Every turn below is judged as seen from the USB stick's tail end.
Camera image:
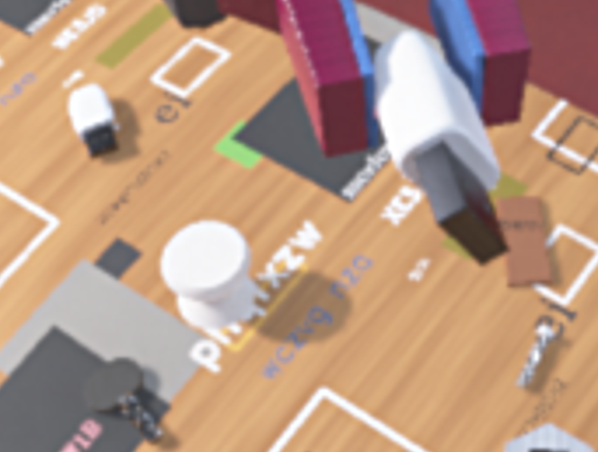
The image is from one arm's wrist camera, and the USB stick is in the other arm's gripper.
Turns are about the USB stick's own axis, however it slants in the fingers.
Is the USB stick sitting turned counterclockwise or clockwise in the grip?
clockwise
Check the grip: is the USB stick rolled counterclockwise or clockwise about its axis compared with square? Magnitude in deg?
clockwise, 30°
